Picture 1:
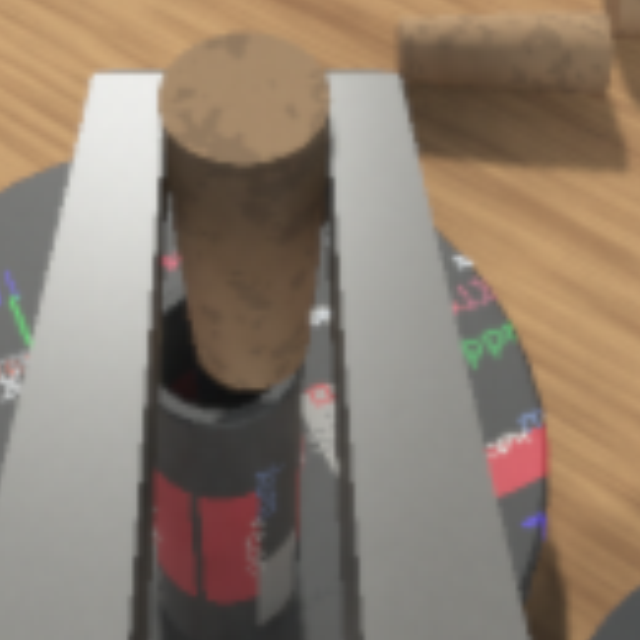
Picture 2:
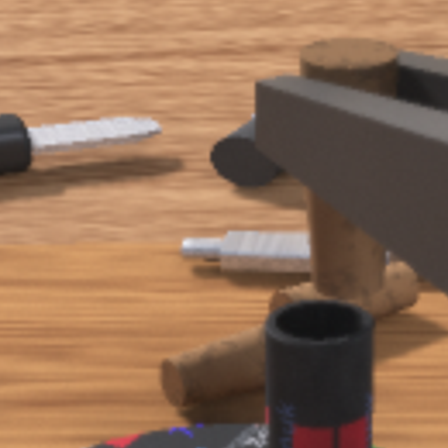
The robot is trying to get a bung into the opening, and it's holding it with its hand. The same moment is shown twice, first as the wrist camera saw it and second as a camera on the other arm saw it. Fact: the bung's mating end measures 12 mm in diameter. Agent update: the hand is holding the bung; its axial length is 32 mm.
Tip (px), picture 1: (252, 337)
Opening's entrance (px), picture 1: (218, 347)
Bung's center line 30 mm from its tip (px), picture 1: (244, 112)
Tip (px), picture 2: (348, 284)
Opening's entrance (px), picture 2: (319, 320)
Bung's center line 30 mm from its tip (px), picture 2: (348, 67)
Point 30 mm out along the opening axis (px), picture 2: (319, 109)
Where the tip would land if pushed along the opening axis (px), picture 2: (347, 321)
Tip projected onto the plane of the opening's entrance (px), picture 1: (252, 372)
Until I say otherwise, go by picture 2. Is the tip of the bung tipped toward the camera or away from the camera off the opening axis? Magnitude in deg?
0°
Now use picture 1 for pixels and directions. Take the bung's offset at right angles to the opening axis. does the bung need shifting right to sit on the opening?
no
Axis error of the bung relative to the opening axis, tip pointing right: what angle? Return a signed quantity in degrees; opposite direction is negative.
1
